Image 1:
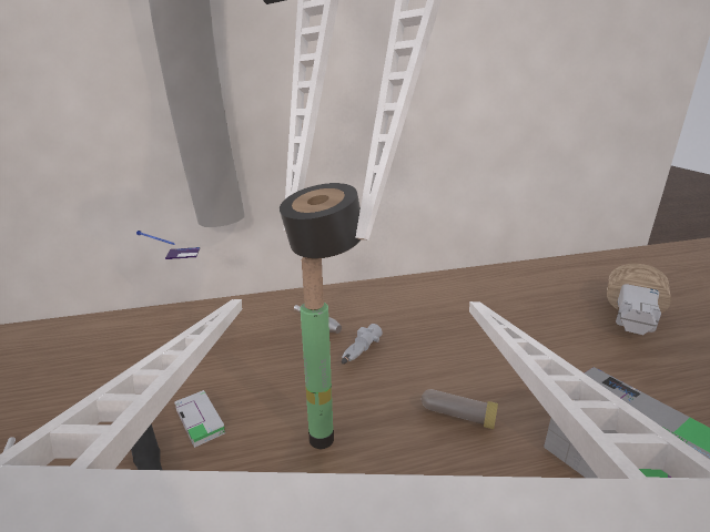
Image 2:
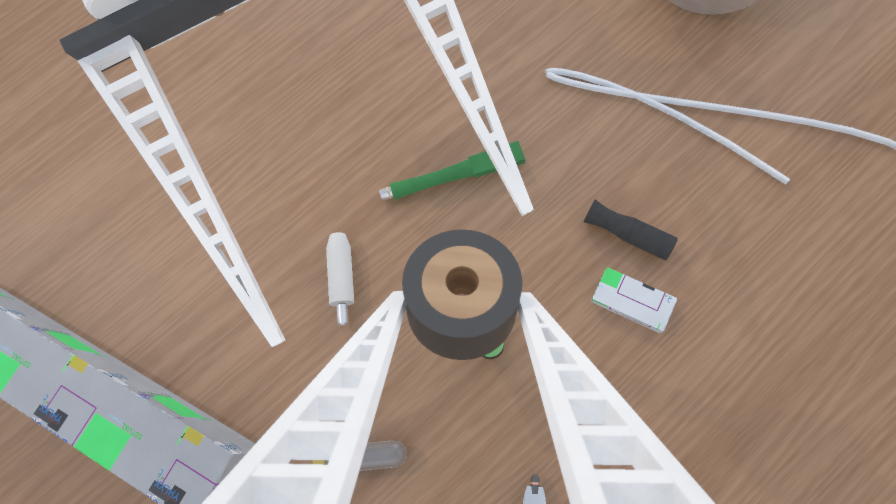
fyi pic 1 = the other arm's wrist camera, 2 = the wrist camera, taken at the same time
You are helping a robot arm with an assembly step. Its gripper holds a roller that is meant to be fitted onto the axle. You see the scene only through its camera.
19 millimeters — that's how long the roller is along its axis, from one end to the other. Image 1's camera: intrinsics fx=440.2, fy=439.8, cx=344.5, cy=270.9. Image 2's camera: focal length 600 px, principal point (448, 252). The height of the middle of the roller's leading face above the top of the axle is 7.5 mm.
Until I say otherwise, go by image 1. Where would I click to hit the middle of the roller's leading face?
(327, 238)
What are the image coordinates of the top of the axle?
(311, 257)
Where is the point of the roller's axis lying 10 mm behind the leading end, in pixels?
(322, 218)
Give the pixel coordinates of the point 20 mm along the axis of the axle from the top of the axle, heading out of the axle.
(308, 213)
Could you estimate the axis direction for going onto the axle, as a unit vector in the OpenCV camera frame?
[0.02, 0.90, 0.43]
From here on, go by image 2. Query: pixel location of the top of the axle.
(479, 295)
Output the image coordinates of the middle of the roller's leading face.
(461, 308)
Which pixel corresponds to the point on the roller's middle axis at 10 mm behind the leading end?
(461, 294)
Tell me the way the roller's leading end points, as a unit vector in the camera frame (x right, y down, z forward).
[0.01, 0.48, 0.88]
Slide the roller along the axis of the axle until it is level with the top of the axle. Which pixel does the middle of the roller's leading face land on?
(463, 313)
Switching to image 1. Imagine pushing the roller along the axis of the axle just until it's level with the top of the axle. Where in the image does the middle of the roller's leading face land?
(328, 254)
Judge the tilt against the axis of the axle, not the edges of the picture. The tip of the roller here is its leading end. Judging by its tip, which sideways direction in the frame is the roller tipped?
Right
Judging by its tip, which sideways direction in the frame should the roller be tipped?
Left
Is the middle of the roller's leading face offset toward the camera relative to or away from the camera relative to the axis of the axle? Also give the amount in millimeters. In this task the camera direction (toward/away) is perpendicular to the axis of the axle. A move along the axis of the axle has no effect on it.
Away, 1.9 mm
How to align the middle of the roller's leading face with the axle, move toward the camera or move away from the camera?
Toward
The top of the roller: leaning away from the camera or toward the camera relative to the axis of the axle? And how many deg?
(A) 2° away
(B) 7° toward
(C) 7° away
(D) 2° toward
B
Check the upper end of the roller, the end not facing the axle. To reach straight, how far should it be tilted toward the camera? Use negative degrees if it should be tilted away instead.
-7°
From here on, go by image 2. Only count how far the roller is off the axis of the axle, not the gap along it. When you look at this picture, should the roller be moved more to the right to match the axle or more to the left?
right
